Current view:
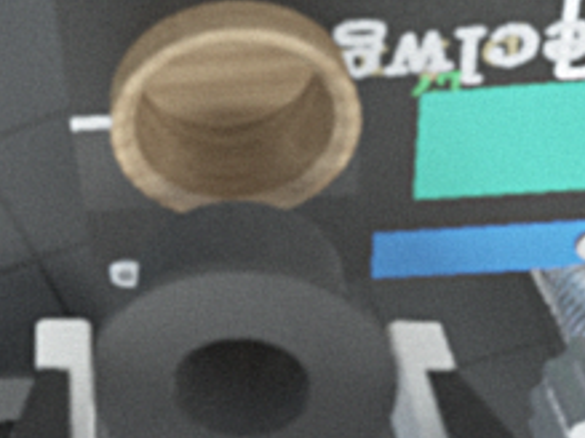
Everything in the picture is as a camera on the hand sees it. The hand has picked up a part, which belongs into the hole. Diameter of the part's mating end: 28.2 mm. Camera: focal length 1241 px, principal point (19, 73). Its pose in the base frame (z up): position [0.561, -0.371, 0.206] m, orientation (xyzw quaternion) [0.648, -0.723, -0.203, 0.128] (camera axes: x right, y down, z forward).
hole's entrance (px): (234, 132)
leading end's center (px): (237, 280)
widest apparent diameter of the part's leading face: 206 px
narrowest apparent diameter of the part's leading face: 154 px
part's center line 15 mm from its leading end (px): (240, 358)
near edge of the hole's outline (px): (225, 51)
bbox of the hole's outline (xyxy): [133, 50, 336, 206]
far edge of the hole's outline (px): (243, 205)
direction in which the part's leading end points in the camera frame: [0.13, -0.53, 0.84]
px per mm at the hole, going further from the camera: 5.3
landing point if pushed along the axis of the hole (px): (228, 197)
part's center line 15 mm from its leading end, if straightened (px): (247, 366)

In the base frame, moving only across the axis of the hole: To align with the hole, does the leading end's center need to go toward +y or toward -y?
-y

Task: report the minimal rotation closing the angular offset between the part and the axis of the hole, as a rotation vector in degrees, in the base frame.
[3, -5, 1]

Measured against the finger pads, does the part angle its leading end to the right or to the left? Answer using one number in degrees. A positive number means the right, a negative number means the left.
+6

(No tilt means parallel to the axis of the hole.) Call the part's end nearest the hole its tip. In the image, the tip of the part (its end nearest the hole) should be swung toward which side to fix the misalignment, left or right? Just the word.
left

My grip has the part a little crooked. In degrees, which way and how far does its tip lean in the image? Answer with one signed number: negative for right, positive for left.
-3°

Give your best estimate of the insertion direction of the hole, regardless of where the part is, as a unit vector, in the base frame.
[0.17, 0.00, -0.99]

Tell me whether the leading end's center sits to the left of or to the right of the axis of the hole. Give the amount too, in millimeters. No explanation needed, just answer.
2.0 mm left

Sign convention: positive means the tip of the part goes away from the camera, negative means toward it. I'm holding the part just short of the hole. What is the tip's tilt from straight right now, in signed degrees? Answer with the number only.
6

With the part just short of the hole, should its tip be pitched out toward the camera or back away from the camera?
Out toward the camera

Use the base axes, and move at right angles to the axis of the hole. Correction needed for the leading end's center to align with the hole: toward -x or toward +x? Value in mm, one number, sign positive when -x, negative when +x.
-12.4

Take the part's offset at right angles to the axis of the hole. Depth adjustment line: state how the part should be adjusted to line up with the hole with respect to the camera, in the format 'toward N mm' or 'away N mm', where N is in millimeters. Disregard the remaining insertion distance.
toward 12.5 mm

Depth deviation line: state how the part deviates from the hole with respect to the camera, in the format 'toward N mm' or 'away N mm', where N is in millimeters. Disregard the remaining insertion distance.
away 12.5 mm
